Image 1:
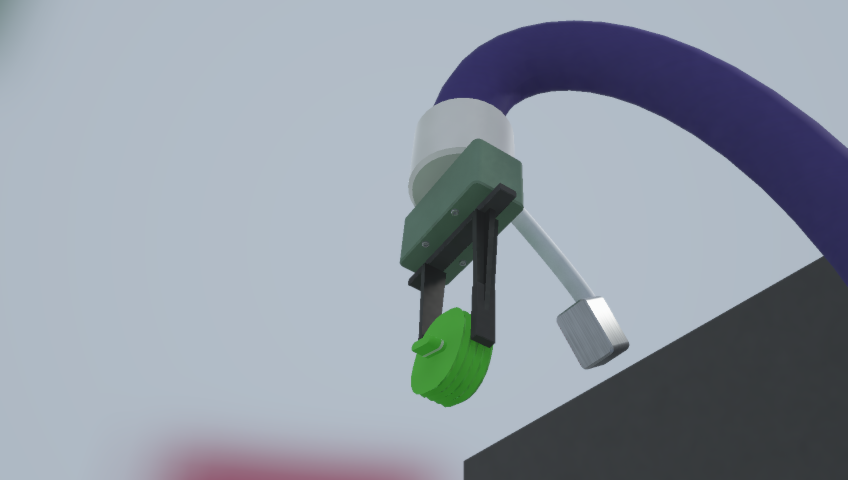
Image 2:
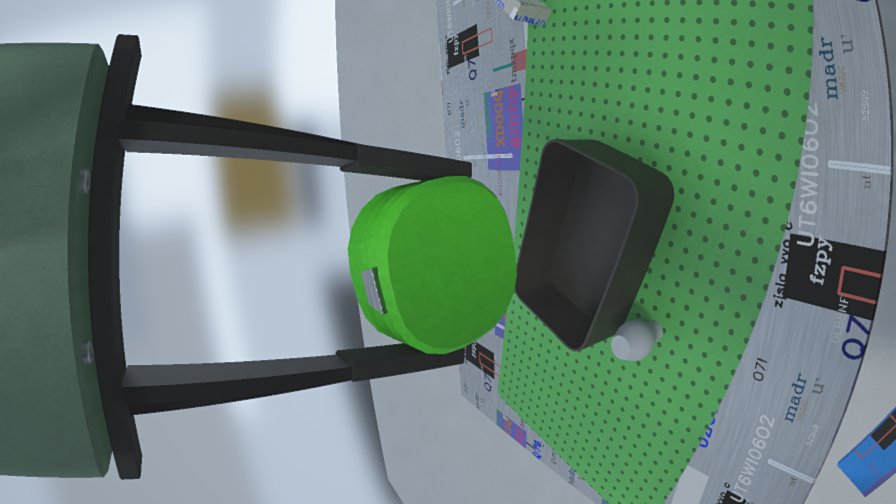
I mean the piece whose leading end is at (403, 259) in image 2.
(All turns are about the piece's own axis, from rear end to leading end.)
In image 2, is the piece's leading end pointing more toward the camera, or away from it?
Away

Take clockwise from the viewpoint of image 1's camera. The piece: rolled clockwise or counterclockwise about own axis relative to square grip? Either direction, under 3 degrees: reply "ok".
Clockwise

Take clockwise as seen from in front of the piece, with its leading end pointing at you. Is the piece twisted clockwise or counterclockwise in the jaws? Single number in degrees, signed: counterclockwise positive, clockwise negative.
-17

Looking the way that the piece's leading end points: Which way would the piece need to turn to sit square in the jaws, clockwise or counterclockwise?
Clockwise
